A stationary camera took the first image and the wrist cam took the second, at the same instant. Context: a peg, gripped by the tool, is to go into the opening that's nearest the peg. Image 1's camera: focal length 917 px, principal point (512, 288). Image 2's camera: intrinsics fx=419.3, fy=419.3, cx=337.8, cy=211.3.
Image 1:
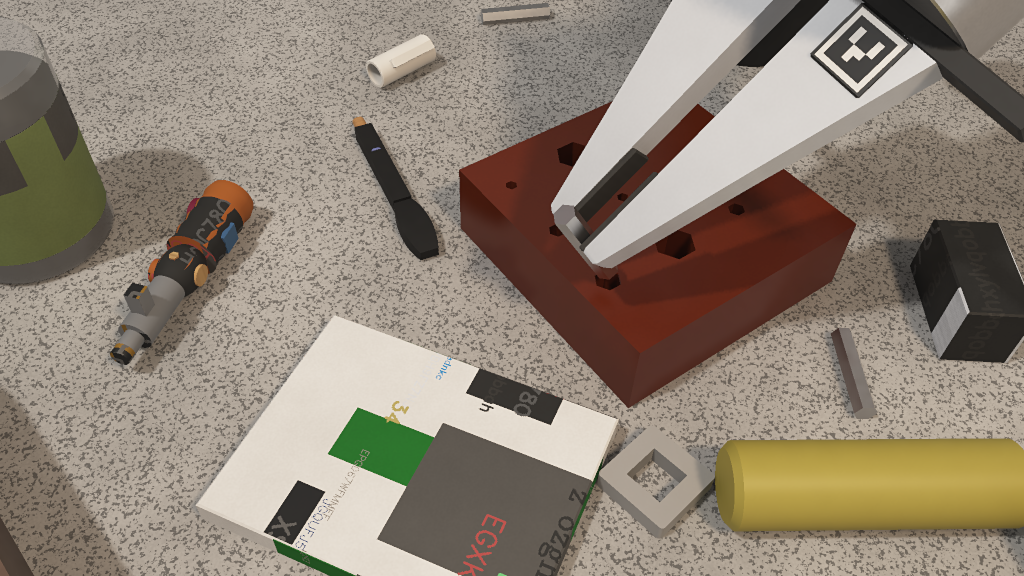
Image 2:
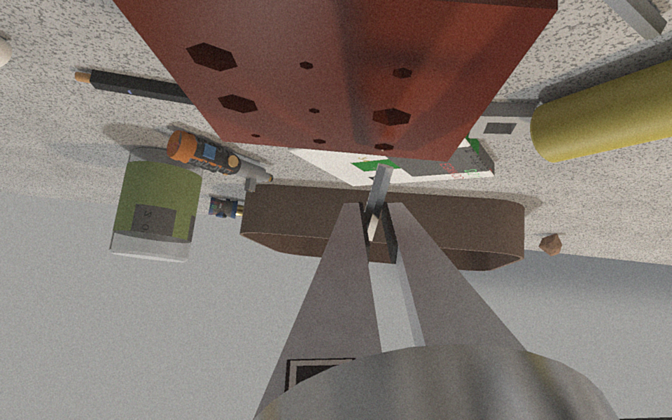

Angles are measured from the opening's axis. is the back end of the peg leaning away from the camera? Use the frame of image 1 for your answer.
no

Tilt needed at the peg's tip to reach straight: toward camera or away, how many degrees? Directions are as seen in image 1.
Toward, 14°

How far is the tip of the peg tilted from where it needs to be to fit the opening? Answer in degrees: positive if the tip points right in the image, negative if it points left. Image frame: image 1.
+27°

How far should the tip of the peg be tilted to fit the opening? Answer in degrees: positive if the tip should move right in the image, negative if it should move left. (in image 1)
-27°

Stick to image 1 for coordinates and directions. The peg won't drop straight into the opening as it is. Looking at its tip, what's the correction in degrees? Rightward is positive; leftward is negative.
-27°

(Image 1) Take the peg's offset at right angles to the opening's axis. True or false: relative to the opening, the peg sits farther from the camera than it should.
False
